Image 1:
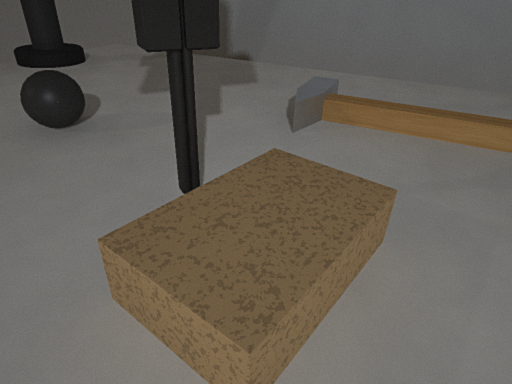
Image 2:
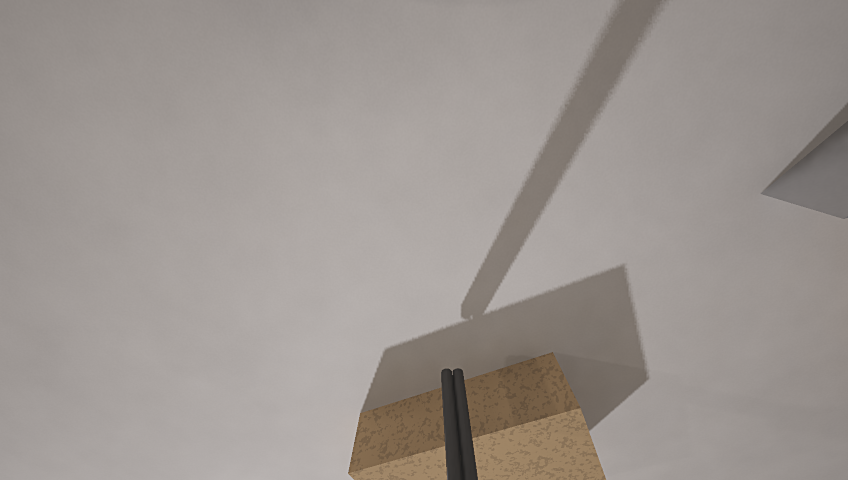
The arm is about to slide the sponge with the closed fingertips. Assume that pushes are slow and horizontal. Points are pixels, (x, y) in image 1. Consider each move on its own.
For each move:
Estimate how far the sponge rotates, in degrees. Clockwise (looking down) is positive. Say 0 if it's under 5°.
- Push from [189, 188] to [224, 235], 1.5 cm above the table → -14
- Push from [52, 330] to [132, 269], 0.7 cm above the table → 9
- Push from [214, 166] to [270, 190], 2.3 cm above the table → 16
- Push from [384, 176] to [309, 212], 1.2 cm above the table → 0
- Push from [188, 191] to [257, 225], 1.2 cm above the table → 13
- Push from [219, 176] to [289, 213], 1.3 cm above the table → 23
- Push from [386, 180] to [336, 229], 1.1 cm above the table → 8
